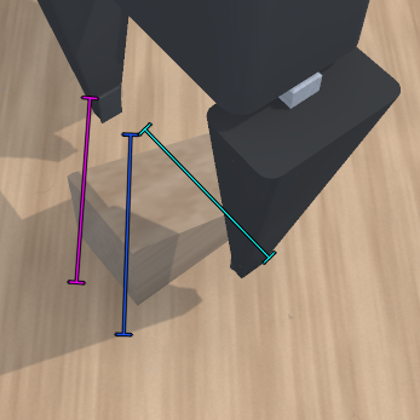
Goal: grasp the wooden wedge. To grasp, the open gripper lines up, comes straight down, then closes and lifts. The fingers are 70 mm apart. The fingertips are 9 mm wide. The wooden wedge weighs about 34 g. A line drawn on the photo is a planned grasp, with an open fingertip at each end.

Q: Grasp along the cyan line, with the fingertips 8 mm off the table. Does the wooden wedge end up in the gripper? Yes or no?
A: Yes
